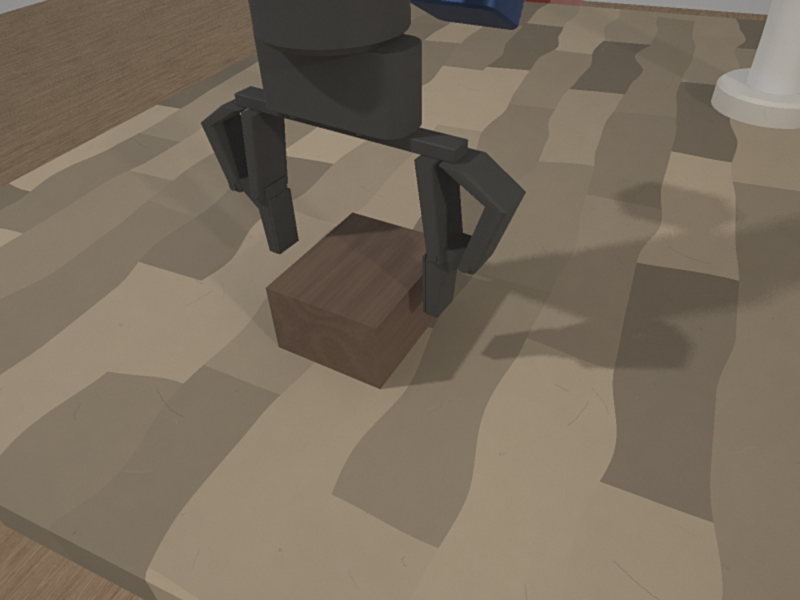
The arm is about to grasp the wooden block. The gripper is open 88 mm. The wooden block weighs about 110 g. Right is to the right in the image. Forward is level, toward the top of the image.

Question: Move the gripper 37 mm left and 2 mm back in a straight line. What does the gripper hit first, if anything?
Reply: The wooden block
